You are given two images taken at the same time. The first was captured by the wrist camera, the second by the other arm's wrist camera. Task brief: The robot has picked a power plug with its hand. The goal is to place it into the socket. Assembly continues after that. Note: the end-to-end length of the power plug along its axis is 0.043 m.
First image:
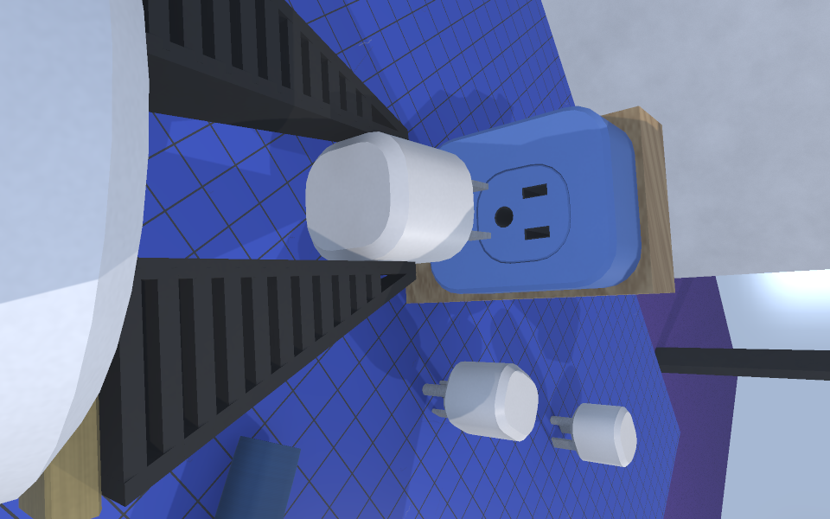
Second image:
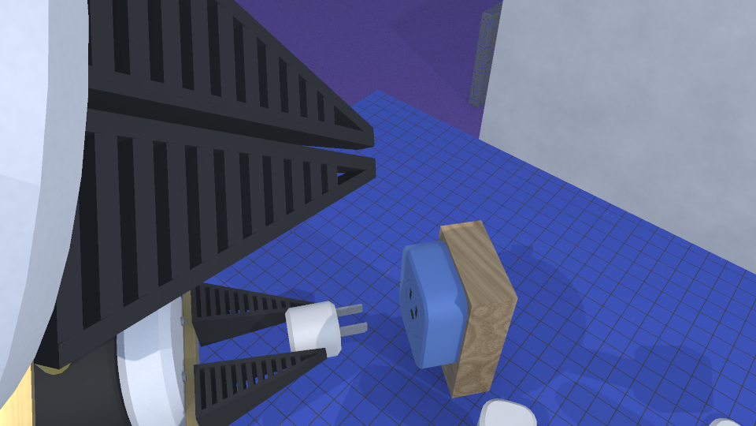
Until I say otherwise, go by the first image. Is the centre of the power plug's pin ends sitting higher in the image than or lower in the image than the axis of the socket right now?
lower

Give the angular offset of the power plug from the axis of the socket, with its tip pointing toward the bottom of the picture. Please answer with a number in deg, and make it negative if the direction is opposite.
-1

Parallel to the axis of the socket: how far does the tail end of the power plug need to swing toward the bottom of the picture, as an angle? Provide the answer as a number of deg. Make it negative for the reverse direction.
-1

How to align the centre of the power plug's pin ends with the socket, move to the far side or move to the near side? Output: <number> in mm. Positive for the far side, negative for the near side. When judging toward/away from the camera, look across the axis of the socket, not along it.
-0.4

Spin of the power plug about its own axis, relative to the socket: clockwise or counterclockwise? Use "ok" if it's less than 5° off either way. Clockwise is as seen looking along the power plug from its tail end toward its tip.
ok
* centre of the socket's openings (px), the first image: [520, 214]
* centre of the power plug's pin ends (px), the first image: [463, 215]
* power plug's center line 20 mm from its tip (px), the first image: [416, 208]
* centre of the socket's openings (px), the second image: [412, 308]
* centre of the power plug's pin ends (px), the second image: [364, 322]
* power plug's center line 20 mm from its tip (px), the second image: [329, 328]
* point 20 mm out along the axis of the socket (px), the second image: [378, 313]
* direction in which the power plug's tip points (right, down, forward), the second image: [0.97, -0.15, 0.18]
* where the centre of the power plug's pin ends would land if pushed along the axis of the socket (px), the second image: [413, 314]
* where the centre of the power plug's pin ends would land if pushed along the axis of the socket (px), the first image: [516, 225]
